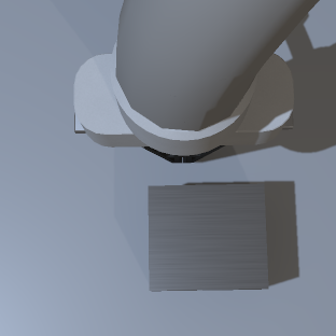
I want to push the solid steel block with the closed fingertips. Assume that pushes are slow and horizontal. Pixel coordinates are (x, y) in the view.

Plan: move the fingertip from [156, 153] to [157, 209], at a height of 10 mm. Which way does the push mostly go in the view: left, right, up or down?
down

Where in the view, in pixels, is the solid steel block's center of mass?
[205, 239]

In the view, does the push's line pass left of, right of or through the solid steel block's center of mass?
Left of it

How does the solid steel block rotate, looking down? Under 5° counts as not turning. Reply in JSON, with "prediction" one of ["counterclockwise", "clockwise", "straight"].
{"prediction": "counterclockwise"}
